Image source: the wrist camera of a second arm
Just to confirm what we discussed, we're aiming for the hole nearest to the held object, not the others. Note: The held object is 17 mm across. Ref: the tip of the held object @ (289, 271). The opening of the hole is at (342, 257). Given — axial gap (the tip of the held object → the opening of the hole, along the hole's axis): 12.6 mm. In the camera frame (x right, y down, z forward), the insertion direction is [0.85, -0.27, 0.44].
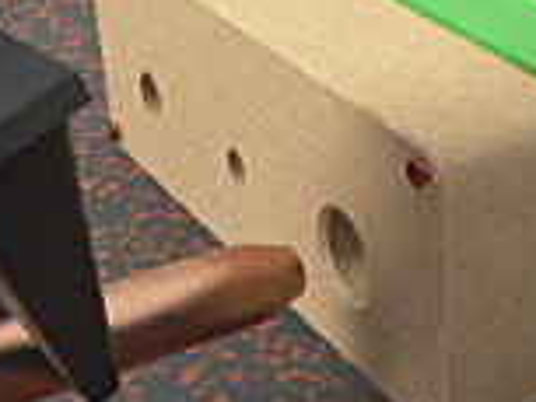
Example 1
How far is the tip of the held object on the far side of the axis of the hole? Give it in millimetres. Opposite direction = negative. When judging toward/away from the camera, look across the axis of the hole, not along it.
-0.5

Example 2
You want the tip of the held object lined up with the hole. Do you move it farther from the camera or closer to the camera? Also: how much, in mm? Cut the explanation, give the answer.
0.5 mm farther

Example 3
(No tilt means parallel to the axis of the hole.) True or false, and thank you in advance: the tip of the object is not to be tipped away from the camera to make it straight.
True

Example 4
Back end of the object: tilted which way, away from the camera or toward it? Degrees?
Toward the camera, 12°
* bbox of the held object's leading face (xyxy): [272, 244, 306, 298]
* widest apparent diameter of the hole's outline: 93 px
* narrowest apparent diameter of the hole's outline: 37 px
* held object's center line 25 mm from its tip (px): (186, 304)
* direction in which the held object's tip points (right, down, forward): [0.75, -0.25, 0.62]
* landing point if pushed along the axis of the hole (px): (343, 254)
